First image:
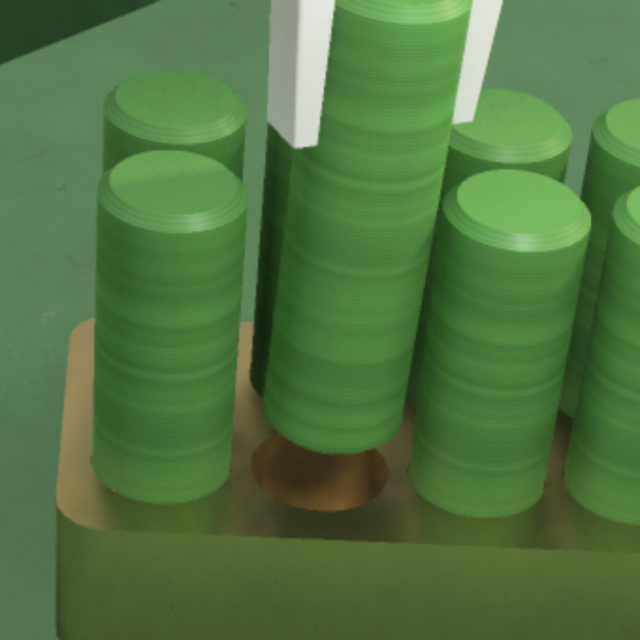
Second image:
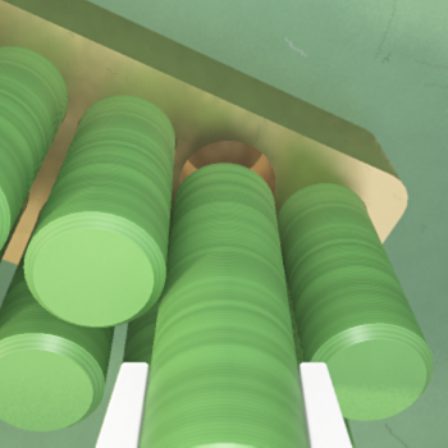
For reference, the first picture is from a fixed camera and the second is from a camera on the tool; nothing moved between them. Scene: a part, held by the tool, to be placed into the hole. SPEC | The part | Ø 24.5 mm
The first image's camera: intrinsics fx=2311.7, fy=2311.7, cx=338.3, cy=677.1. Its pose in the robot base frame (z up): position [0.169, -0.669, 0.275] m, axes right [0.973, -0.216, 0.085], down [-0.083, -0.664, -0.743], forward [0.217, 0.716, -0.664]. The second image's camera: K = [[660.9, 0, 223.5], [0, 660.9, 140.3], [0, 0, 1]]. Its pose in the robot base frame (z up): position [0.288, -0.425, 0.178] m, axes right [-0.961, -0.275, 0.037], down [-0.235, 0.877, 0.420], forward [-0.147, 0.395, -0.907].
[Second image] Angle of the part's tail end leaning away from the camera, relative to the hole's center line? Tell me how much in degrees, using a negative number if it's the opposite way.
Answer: -0.8
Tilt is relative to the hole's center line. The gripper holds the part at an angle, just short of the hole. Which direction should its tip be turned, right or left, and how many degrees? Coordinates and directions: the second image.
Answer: Left, 2.0 degrees
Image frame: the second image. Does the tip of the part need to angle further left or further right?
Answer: Further left
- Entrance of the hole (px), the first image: [319, 468]
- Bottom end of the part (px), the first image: [330, 420]
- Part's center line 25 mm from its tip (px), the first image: [348, 299]
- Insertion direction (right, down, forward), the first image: [-0.08, 0.74, 0.66]
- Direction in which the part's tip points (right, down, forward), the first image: [-0.12, 0.75, 0.66]
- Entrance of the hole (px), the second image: [227, 184]
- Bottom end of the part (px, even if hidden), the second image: [224, 204]
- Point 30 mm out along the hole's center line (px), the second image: [233, 250]
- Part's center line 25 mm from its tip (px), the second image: [224, 263]
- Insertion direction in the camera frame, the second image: [-0.04, -0.42, 0.91]
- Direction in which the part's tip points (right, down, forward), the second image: [0.00, -0.41, 0.91]
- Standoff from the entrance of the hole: 10 mm
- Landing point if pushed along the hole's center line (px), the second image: [222, 184]
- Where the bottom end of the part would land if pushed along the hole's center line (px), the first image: [326, 466]
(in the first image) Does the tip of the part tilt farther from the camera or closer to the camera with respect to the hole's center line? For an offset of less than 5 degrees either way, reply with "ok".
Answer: ok
